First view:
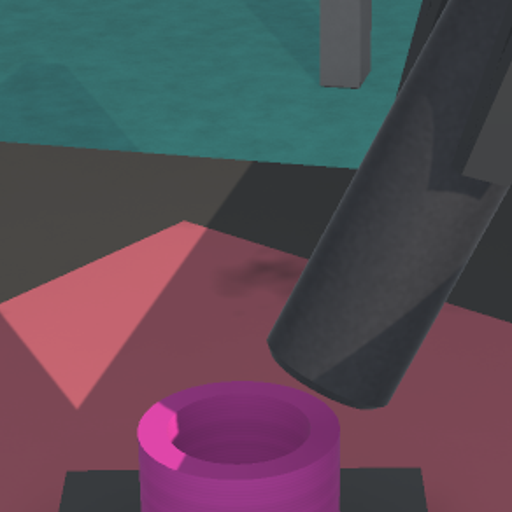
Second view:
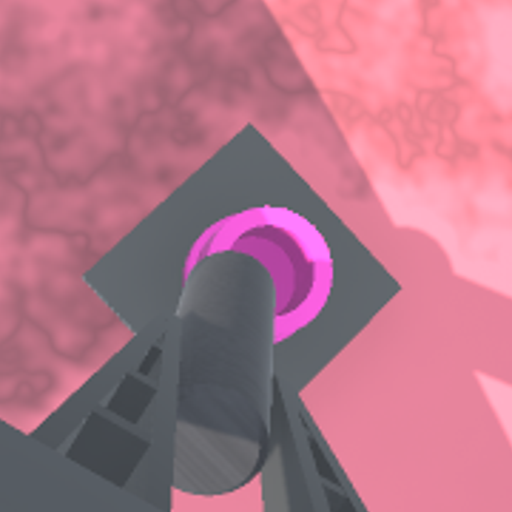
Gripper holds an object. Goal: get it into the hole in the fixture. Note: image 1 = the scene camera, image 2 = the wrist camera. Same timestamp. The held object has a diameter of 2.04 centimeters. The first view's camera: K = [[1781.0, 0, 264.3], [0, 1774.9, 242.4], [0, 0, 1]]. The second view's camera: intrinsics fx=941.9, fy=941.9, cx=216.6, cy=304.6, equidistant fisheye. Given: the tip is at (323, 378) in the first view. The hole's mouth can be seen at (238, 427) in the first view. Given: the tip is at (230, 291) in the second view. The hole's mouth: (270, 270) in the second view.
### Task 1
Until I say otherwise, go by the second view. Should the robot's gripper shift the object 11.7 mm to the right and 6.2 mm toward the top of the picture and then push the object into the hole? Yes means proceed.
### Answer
No. Tilt the object's back end 13° to the right and 26° toward the top of the picture, pivoting on its tip. Then make that move, and guide it straight in.
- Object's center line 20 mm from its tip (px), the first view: (387, 262)
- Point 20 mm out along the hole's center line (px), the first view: (236, 309)
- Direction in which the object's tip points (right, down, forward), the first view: [-0.46, 0.87, 0.20]
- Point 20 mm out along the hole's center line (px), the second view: (291, 260)
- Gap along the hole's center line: 10.3 mm
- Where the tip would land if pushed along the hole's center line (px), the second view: (221, 295)
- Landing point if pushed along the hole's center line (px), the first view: (323, 438)

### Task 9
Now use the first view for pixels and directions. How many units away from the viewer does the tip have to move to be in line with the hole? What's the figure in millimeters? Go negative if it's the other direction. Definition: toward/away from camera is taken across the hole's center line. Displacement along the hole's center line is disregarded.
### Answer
3.6

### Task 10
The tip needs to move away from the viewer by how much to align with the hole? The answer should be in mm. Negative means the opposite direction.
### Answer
3.6
